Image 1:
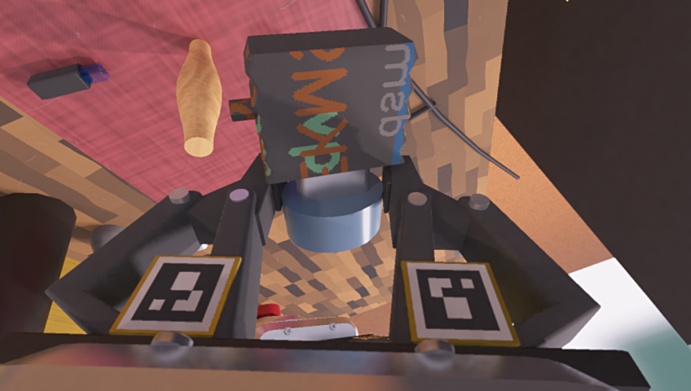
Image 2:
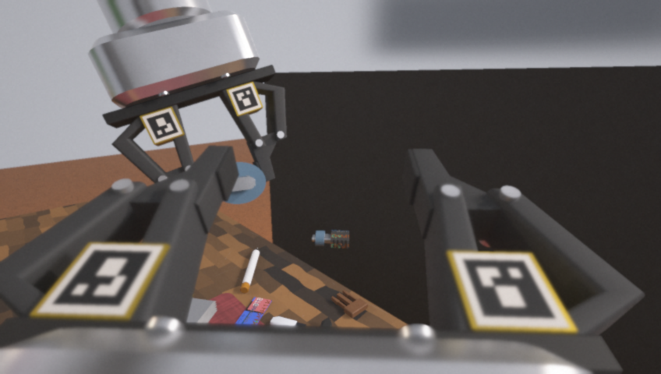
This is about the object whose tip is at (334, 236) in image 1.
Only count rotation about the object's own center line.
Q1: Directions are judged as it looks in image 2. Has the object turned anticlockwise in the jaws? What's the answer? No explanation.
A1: No
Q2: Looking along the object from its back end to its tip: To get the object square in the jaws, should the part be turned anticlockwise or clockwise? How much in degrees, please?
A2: 17 degrees clockwise
